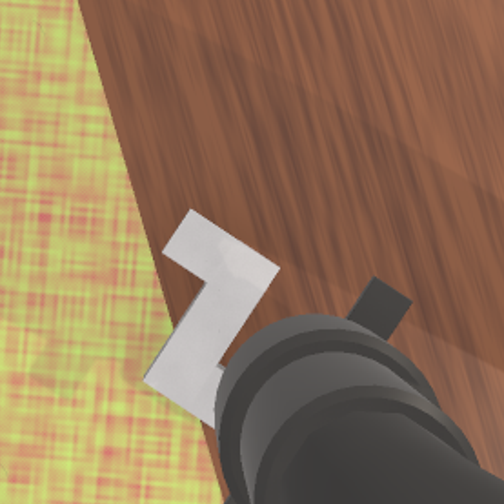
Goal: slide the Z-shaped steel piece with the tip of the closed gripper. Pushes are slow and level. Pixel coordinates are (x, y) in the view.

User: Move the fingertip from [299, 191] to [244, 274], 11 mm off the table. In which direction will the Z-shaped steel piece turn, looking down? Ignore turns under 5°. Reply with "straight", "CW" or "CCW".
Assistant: straight

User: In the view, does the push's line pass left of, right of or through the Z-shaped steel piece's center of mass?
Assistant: Through it

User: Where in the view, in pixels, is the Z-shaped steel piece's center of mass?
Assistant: [211, 322]

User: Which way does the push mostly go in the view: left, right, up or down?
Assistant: down
